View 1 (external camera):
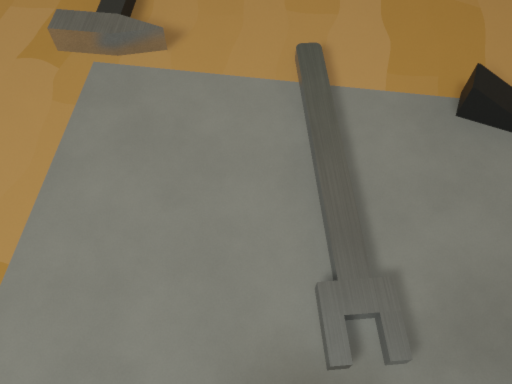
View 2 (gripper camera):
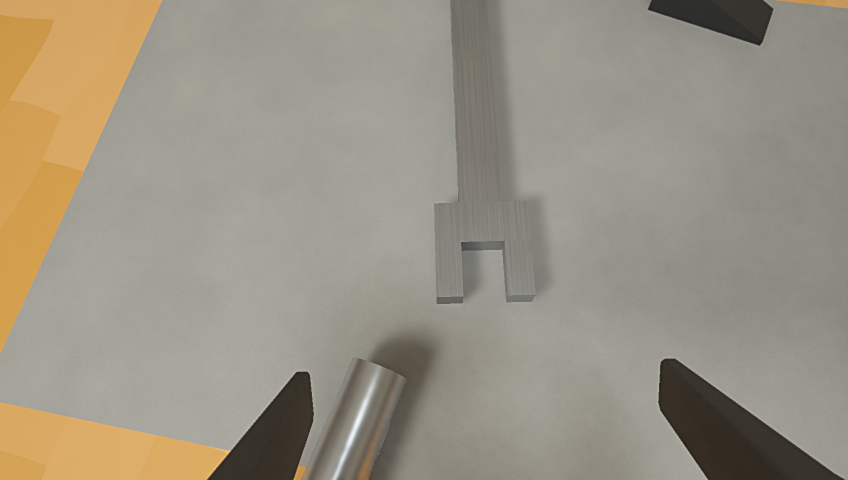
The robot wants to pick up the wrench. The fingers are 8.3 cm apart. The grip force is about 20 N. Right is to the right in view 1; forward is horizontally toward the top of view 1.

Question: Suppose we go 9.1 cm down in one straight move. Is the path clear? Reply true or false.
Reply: false
